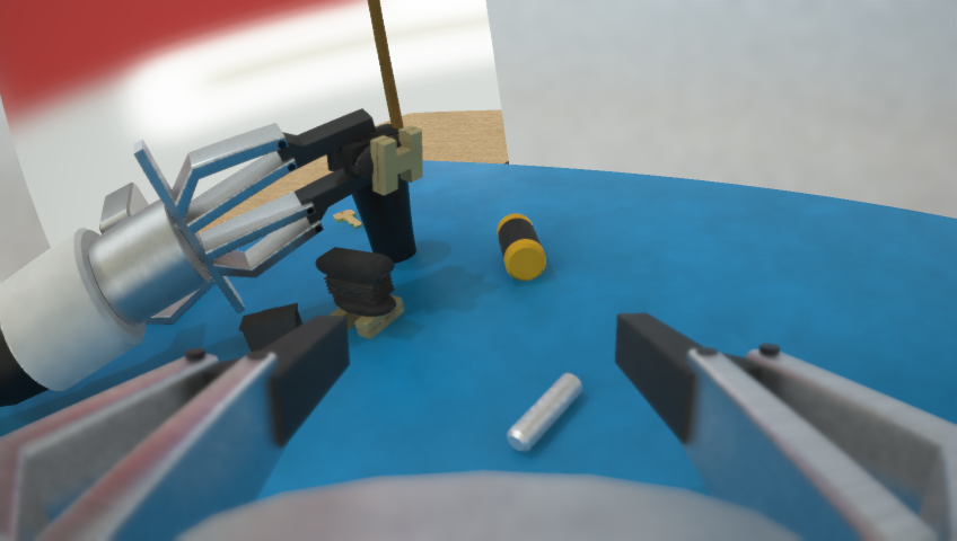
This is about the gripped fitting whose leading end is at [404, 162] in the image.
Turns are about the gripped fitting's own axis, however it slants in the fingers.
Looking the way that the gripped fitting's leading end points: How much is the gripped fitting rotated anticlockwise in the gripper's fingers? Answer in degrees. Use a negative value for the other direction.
+16
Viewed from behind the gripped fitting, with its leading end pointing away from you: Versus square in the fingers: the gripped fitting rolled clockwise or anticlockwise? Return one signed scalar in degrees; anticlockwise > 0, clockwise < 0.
+16
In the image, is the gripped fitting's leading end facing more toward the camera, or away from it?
toward
